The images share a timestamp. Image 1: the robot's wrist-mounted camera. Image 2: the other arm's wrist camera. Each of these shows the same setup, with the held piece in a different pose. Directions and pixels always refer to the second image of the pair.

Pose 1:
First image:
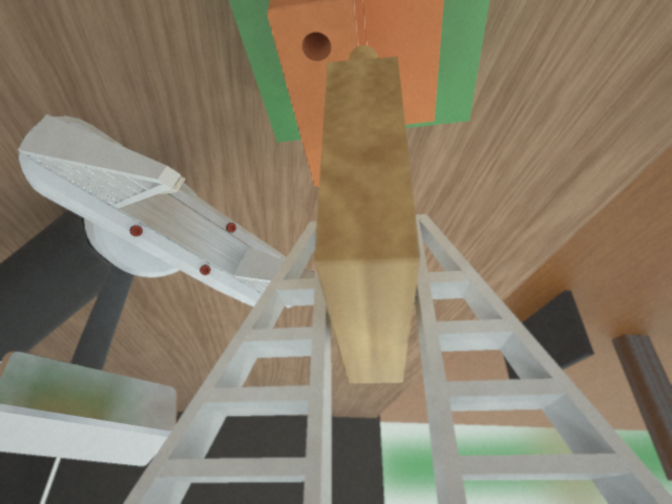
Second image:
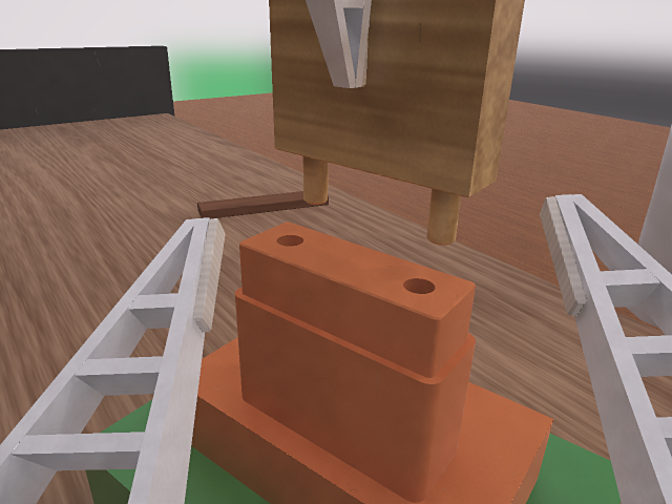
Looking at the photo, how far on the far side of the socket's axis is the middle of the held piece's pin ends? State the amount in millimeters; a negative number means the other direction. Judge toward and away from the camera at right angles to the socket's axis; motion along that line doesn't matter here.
8.7

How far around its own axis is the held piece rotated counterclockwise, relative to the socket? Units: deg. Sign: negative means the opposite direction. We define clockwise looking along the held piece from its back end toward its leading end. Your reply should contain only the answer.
-2

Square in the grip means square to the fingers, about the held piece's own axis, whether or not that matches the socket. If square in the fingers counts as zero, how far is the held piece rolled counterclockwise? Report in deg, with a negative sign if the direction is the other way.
0

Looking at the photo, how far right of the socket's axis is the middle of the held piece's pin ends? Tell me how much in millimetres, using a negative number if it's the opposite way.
5.3

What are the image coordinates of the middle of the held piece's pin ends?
x=373, y=218

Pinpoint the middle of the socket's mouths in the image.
x=349, y=261

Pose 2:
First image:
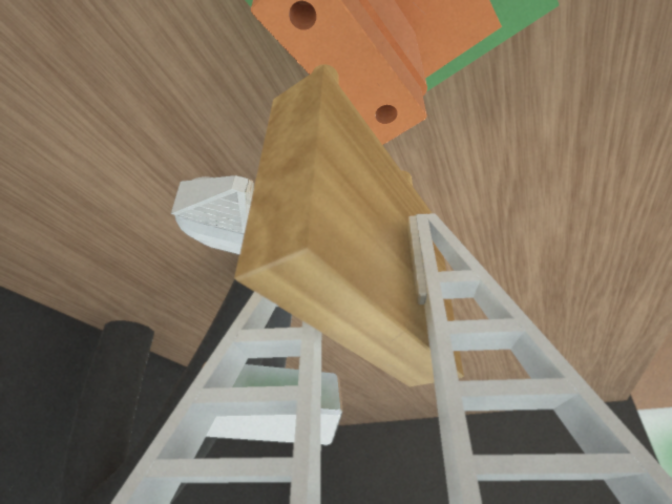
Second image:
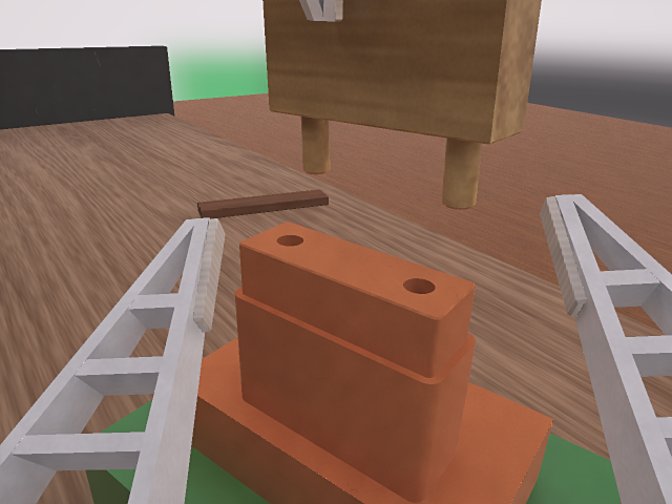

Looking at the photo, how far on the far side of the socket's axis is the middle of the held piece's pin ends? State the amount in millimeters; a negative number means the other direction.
-3.9

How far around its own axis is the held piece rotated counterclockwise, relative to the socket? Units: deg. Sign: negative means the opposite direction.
-5

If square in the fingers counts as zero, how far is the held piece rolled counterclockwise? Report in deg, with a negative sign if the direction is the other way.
29

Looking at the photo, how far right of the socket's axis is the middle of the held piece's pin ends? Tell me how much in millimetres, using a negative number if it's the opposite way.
6.1

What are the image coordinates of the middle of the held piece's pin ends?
x=380, y=186

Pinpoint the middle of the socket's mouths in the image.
x=349, y=261

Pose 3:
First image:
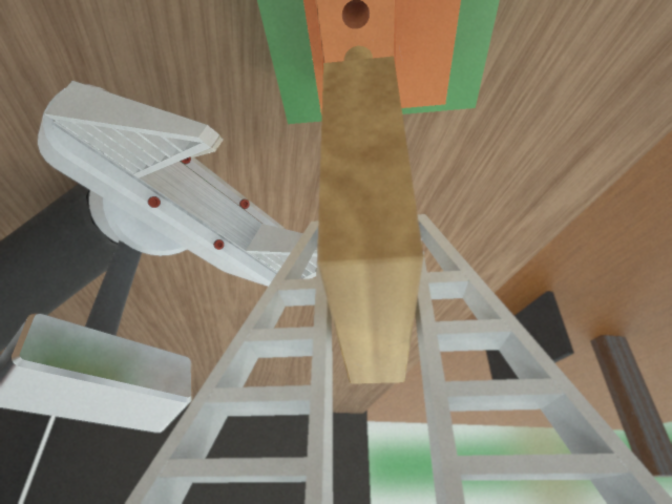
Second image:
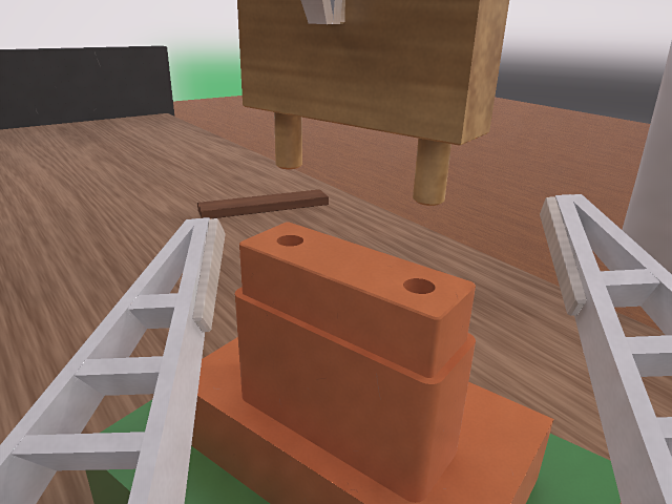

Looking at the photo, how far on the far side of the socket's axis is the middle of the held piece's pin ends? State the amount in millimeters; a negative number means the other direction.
0.0

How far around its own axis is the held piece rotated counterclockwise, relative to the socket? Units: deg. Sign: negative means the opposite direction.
0

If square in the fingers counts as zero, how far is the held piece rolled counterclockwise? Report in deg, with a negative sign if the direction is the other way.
0

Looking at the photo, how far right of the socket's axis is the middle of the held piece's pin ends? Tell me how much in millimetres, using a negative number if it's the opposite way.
0.0

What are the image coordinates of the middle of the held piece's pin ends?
x=352, y=182

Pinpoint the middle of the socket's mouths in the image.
x=349, y=261

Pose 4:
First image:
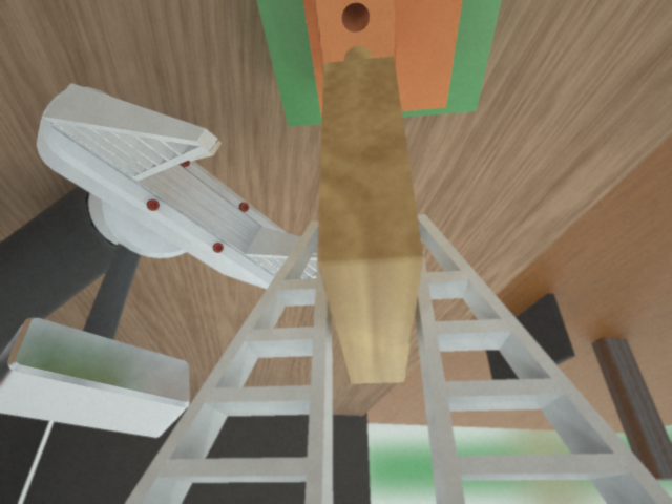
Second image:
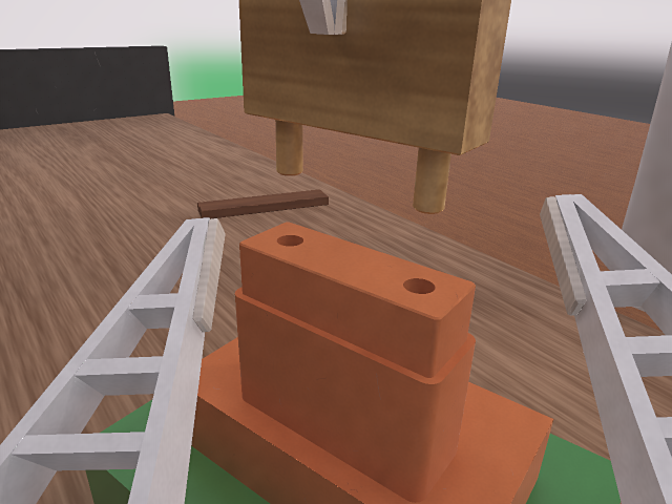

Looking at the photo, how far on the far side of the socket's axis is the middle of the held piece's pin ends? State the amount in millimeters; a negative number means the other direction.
0.1

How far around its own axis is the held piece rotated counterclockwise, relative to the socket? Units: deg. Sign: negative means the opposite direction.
0

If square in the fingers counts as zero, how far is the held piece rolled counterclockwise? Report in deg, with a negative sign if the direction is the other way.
0

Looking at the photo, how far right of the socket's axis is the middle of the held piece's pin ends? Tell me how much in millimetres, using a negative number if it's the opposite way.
0.2

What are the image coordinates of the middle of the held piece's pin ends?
x=352, y=189

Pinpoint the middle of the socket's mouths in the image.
x=349, y=261

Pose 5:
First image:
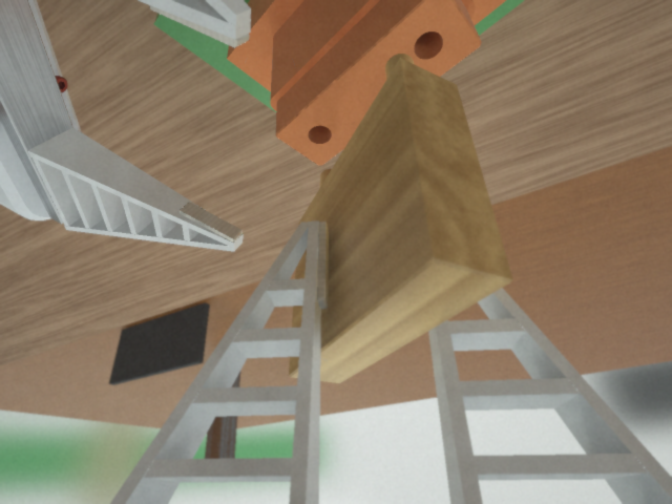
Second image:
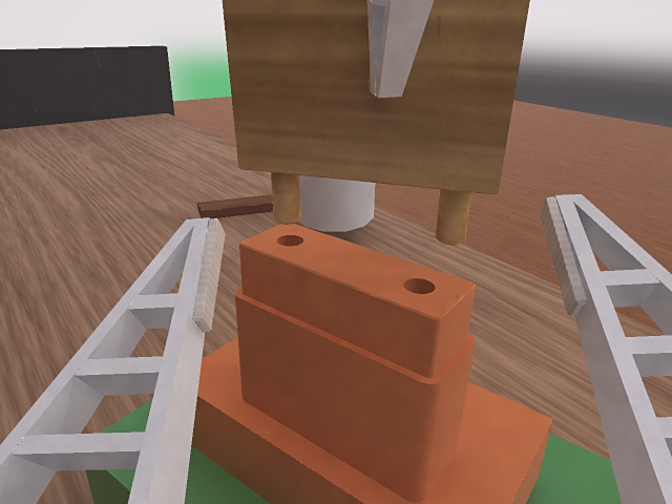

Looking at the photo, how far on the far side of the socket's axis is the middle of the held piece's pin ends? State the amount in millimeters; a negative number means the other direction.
-2.3

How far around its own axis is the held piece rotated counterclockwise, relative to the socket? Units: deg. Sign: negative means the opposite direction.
21

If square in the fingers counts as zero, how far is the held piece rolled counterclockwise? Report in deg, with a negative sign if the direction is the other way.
-31

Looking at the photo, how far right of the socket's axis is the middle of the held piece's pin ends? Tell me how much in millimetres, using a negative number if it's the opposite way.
3.5

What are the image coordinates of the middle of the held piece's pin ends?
x=365, y=229

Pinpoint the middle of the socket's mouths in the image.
x=349, y=261
